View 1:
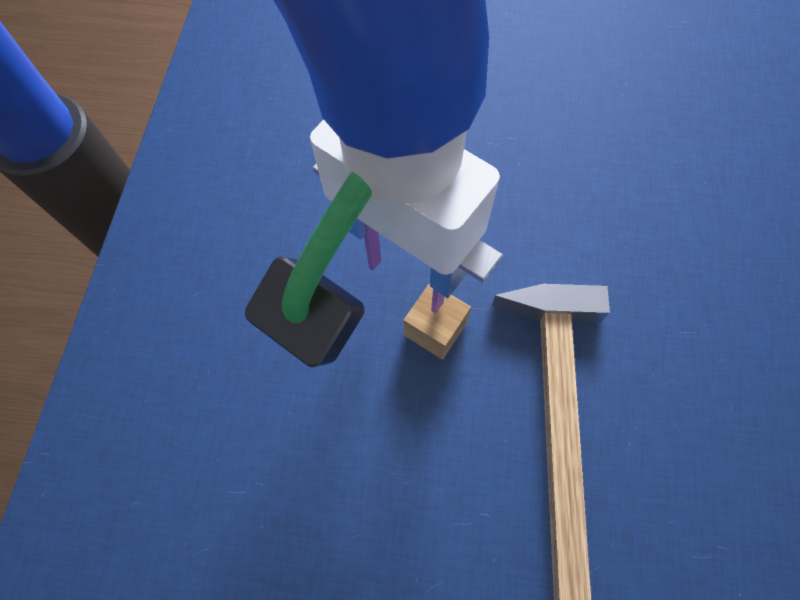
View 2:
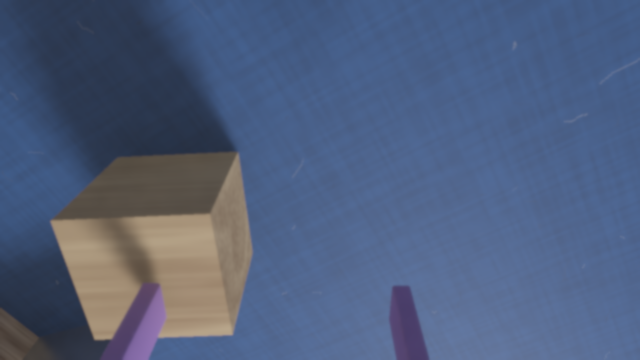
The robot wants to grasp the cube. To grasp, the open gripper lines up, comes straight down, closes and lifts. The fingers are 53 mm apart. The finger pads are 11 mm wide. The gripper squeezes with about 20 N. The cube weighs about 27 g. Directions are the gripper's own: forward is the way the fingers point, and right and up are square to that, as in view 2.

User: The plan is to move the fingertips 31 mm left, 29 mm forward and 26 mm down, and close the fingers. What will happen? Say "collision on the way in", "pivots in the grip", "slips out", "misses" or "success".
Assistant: misses
